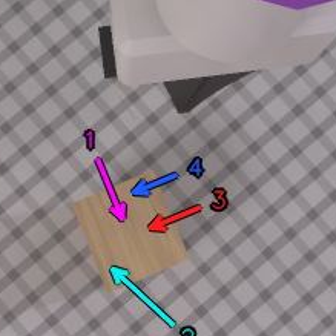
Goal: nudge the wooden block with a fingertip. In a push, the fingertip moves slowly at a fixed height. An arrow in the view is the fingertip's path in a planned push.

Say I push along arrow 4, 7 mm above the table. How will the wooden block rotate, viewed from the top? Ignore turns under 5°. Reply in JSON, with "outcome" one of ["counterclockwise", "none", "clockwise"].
{"outcome": "counterclockwise"}
